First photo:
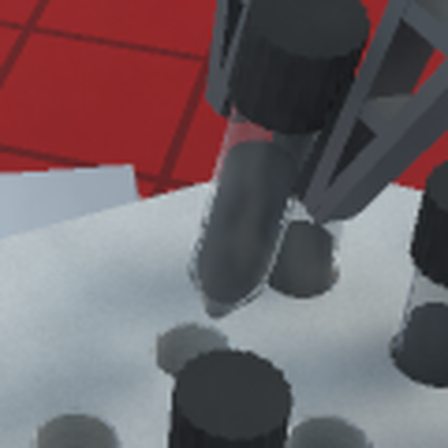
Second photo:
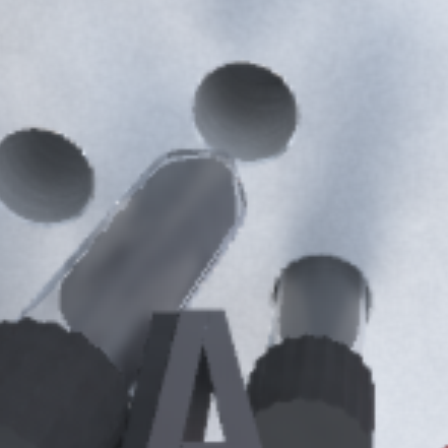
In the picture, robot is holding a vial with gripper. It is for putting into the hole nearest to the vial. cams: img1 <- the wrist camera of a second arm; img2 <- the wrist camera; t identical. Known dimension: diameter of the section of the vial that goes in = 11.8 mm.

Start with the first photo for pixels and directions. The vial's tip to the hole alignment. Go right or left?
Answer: left
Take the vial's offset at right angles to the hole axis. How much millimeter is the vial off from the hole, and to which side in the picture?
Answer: 2.7 mm to the right
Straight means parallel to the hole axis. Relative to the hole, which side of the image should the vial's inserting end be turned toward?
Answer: Right
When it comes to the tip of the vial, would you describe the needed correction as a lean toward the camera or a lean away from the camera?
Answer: Toward
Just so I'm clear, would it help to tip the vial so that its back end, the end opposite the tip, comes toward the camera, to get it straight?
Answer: No
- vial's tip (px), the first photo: (215, 312)
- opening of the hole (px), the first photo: (193, 352)
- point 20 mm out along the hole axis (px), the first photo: (202, 265)
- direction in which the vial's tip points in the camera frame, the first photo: [-0.04, 0.61, 0.79]
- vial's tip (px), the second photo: (222, 162)
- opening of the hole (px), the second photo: (244, 114)
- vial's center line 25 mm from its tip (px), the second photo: (149, 259)
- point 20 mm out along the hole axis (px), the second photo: (225, 179)
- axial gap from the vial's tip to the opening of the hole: 10.1 mm
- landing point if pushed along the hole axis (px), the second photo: (232, 130)
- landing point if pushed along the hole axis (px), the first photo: (210, 354)
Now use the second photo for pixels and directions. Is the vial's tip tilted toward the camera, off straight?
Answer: Yes.
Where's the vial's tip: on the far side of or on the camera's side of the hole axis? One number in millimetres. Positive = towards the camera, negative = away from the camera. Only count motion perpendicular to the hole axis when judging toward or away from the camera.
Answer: -2.6
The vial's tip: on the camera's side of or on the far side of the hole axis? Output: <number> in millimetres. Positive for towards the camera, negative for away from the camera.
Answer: -2.6
